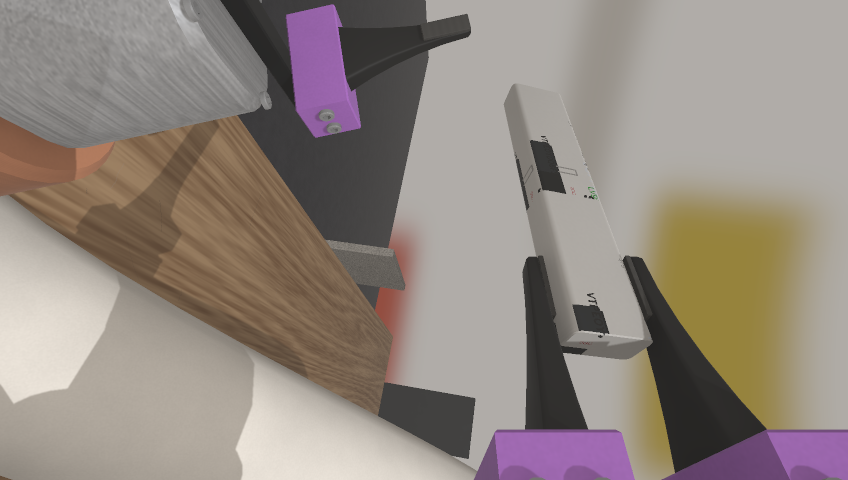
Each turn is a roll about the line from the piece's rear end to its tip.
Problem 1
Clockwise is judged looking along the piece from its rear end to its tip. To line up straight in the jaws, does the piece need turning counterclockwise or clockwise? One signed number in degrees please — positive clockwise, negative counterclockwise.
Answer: -14
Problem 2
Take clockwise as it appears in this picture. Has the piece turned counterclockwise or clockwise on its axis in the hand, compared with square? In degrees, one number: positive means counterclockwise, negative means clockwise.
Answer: -14
